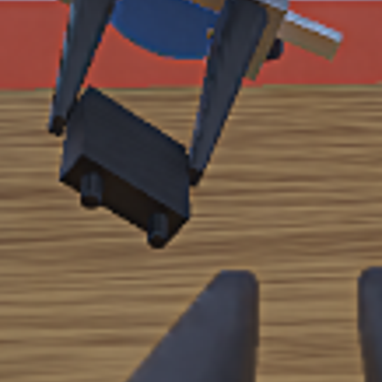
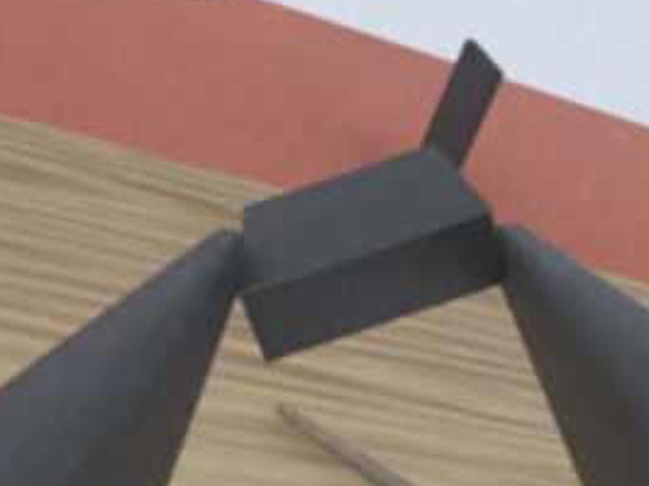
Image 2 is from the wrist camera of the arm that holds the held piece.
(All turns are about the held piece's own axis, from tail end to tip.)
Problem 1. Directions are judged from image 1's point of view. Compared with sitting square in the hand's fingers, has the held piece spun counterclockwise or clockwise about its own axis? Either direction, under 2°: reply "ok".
clockwise
